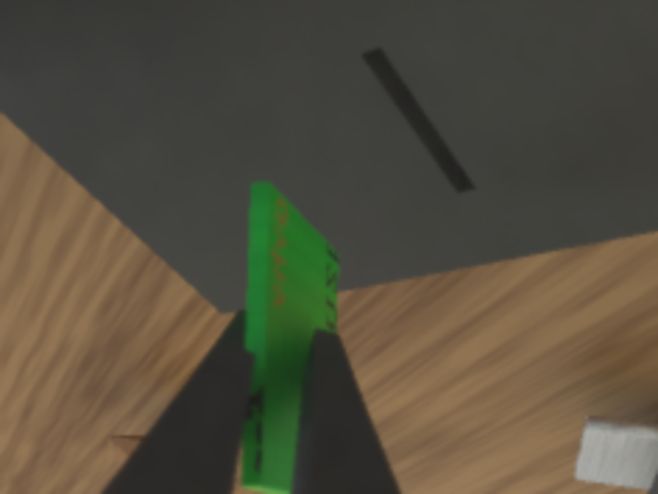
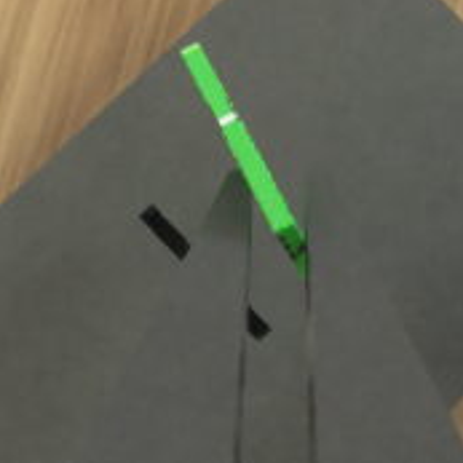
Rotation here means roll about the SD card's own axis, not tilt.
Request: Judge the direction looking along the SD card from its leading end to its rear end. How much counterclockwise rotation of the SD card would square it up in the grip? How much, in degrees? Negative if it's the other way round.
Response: 27
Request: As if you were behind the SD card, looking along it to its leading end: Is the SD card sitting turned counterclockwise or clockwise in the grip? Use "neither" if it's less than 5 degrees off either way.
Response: counterclockwise
